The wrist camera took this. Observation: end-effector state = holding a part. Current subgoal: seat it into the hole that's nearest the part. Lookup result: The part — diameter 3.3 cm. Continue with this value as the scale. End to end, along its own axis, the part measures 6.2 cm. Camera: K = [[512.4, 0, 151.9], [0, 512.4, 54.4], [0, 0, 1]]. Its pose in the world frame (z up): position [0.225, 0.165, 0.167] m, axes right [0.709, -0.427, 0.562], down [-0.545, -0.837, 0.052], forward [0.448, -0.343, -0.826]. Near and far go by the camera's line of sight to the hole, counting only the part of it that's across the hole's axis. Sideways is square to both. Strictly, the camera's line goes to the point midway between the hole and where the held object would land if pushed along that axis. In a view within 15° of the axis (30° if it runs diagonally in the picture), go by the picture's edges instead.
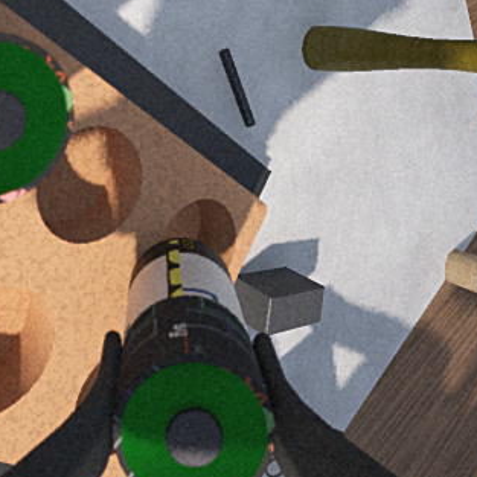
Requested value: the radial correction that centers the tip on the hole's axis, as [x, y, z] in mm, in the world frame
[15.7, -3.5, 0.0]

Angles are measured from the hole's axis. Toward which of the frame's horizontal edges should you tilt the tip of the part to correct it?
Toward the bottom edge

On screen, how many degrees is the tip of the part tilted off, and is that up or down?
19°, up

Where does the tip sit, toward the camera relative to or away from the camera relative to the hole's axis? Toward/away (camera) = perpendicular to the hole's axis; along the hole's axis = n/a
toward

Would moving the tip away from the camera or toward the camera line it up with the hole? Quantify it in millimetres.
away, 8.8 mm

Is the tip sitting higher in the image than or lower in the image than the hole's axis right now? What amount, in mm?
lower, 13.4 mm

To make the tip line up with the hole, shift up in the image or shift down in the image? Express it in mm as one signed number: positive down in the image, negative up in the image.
-13.4

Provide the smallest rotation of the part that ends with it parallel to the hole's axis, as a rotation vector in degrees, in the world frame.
[20, 29, 0]

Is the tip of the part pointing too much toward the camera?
No

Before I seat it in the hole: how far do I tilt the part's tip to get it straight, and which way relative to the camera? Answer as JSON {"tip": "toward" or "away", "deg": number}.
{"tip": "toward", "deg": 30}

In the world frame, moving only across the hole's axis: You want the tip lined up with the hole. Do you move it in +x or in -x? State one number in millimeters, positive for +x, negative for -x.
15.7
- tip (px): (180, 287)
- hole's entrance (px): (198, 249)
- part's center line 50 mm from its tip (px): (190, 396)
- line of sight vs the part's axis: 26°
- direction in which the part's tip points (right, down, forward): [0.01, -0.03, 1.00]
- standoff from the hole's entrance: 9.7 mm
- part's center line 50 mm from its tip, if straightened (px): (307, 377)
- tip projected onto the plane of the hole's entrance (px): (163, 275)
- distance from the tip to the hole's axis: 16.1 mm
